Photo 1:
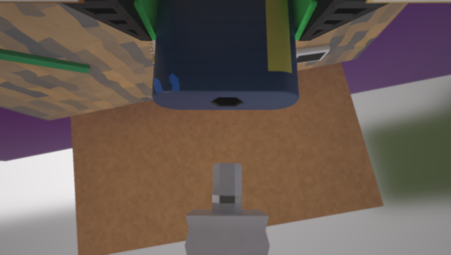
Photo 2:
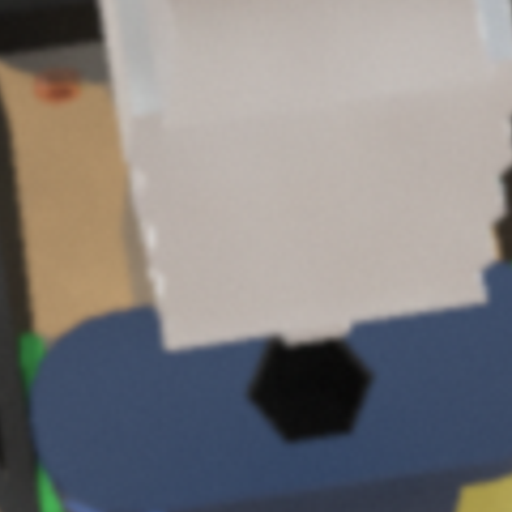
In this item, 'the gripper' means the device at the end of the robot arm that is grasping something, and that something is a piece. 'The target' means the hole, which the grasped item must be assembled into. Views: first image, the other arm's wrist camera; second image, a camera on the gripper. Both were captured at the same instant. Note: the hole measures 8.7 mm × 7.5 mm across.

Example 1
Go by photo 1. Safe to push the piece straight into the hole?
Yes. It's lined up and straight, so slide it straight in.
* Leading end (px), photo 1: (227, 164)
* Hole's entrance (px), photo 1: (227, 102)
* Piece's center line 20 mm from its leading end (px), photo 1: (227, 246)
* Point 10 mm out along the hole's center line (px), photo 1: (227, 137)
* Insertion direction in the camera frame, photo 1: [0.00, -0.98, 0.22]
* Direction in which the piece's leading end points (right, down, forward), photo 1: [0.00, -0.98, 0.21]
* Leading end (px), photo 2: (308, 293)
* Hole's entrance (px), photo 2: (310, 385)
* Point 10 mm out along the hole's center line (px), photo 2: (309, 335)
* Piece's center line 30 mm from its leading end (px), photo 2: (305, 67)
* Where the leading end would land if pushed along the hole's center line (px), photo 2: (309, 383)
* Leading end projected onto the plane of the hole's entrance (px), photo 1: (227, 102)
